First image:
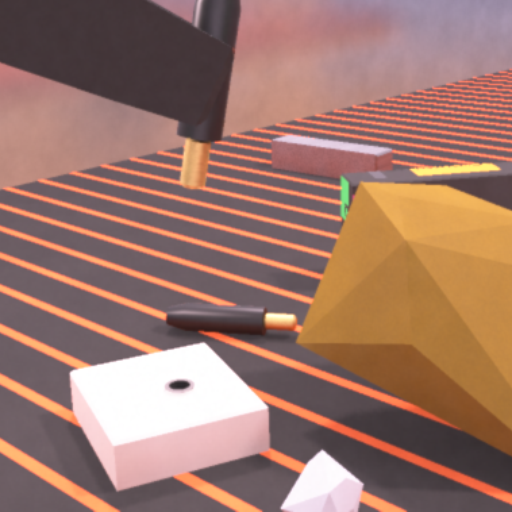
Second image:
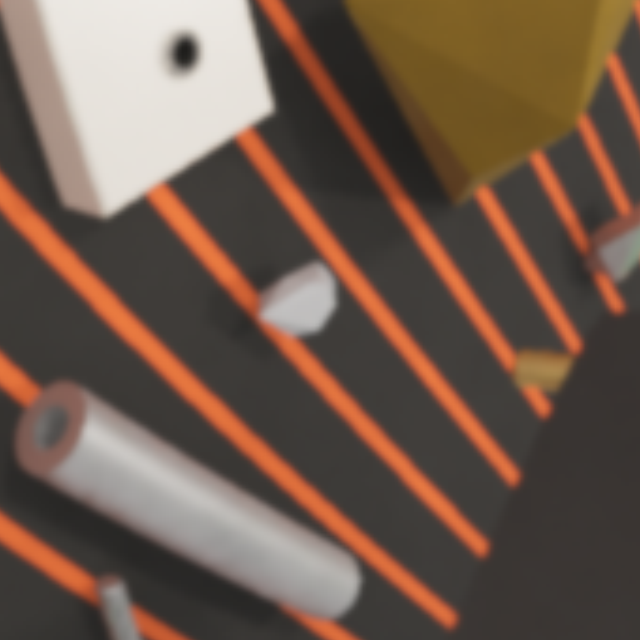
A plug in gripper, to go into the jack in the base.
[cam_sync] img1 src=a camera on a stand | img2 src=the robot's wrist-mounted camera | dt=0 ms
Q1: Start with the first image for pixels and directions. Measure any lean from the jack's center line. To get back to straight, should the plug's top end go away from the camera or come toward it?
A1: Toward
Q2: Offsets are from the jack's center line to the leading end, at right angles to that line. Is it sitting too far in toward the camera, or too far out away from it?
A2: Too far in toward the camera
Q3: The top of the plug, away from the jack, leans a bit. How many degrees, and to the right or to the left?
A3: 11° to the right
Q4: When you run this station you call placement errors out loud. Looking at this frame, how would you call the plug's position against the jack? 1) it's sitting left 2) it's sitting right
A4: 2
